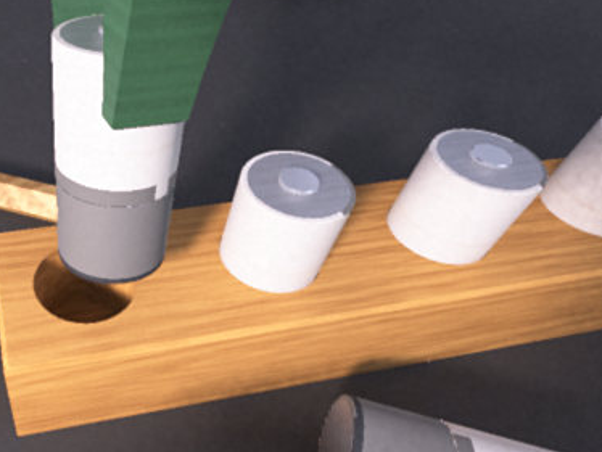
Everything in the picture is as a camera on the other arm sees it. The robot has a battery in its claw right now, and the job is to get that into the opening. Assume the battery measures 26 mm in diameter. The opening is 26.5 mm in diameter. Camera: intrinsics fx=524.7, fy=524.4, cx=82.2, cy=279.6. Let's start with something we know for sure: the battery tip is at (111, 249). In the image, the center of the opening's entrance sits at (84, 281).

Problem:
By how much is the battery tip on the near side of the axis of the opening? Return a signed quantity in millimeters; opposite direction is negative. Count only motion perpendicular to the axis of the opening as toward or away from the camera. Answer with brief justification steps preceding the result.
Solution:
Tip at (111, 249), opening at (84, 281)
Gap along the axis ≈ 9.4 mm
Pushed straight in, it lands at (109, 275)
Its miss has a component of 7.3 px to the far side
Scale that way ≈ 2.98 px/mm
Offset = 7.3 / 2.98 = 2.4 mm
So: -2.4
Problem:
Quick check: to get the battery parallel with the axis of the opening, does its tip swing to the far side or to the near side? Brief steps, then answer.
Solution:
If it were straight, the battery would be seen about 43° from end-on
It's seen about 52° from end-on
Its back end leans 52 - 43 = 9° to the far side, so its tip points to the near side
So: Far side
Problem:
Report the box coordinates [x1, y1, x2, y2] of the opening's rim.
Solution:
[33, 243, 136, 323]
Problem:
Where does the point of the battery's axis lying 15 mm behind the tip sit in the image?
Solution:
(114, 197)
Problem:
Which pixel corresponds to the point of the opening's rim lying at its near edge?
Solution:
(82, 323)
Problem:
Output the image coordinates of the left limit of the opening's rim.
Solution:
(33, 279)
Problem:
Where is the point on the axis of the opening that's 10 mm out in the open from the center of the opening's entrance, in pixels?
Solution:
(85, 254)
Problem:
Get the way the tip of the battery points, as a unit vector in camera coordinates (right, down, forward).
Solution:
[-0.01, 0.75, 0.66]
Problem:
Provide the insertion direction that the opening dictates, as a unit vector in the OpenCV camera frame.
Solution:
[-0.01, 0.64, 0.77]
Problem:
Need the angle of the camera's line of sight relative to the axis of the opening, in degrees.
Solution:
40
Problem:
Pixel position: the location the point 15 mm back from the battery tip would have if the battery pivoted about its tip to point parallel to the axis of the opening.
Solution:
(114, 203)
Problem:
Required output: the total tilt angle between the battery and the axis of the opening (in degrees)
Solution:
9
